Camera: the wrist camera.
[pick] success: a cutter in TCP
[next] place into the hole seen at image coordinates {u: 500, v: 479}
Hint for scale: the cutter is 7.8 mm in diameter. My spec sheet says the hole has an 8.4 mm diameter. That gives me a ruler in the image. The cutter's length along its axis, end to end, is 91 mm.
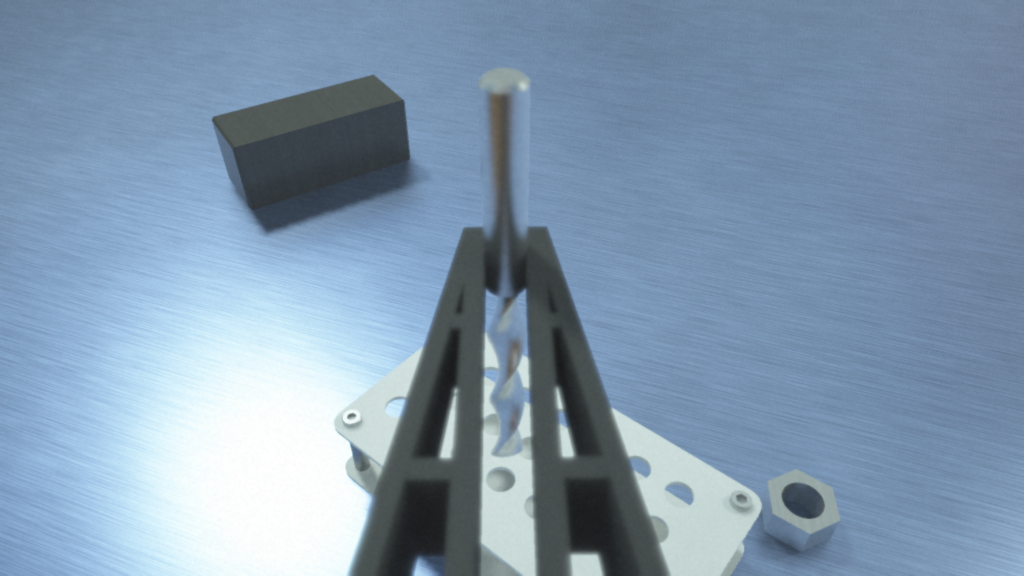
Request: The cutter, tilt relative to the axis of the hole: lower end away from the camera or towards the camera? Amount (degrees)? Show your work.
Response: If it were straight, the cutter would be seen about 36° from end-on
It's seen about 36° from end-on
Its rear end leans 36 - 36 = 0°
So: 0°

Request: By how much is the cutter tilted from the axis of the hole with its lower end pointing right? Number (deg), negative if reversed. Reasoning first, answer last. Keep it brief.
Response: Lower end at [507, 450]
50 mm back along its center line: [505, 287]
If it were straight, that would be at [505, 287]
The difference has a component of 0.0 px left
At about 5.39 px/mm, that's 0.0 / 5.39 = 0.0 mm
Its rear end leans asin(0.0 / 50) = 0° that way
So: 0

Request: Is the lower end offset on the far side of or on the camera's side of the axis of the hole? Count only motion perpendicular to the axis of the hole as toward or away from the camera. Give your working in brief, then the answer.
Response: Lower end at [507, 450], hole at [500, 479]
Gap along the axis ≈ 37.0 mm
Pushed straight in, it lands at [507, 535]
Its miss has a component of 56.4 px towards the camera
Scale that way ≈ 3.24 px/mm
Offset = 56.4 / 3.24 = 17.4 mm
So: Camera's side
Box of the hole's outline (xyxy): [486, 466, 515, 492]
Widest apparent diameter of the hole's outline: 30 px
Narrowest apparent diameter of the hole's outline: 25 px
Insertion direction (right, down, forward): [0.00, 0.75, 0.66]
